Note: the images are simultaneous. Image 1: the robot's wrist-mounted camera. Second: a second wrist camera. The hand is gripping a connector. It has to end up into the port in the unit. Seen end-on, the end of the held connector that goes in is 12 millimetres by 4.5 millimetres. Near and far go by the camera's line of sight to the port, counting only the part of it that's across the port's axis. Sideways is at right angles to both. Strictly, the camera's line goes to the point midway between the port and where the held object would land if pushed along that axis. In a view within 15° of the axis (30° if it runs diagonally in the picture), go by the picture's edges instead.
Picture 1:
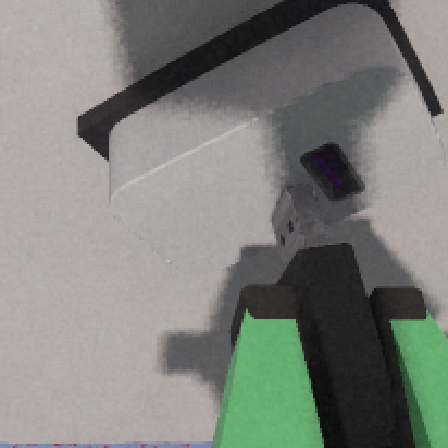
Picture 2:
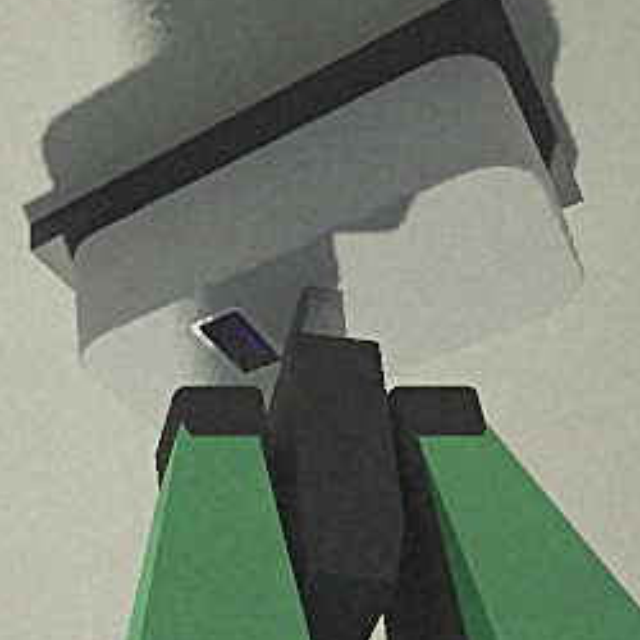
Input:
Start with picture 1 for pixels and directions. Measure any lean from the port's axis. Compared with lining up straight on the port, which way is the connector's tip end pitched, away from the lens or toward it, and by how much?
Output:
Toward the lens, 16°
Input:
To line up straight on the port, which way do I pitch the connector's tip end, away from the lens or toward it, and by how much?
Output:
Away from the lens, 16°
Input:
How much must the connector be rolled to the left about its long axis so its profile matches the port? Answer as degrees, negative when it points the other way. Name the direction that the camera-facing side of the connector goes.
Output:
39
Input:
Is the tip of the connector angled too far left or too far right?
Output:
Too far left
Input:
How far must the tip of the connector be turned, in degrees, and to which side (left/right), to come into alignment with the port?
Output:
4 degrees, right
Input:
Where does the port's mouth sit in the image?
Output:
[333, 173]
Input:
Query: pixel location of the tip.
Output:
[290, 201]
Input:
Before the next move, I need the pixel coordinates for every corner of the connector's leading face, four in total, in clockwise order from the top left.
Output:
[286, 185], [312, 182], [293, 216], [269, 219]
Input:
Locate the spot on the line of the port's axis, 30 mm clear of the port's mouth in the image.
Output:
[371, 330]
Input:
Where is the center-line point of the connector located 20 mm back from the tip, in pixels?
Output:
[321, 313]
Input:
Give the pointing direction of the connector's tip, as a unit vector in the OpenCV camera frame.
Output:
[-0.17, -0.94, 0.29]
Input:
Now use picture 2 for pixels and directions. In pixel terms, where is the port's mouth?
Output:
[240, 343]
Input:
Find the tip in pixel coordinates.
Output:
[309, 327]
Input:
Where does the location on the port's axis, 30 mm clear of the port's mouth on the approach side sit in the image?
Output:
[274, 564]
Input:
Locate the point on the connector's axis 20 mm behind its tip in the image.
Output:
[318, 447]
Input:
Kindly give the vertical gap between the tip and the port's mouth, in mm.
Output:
1.7
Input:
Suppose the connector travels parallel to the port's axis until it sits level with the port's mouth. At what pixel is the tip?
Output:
[307, 315]
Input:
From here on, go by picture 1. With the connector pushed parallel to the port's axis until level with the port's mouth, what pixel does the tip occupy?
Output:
[288, 193]
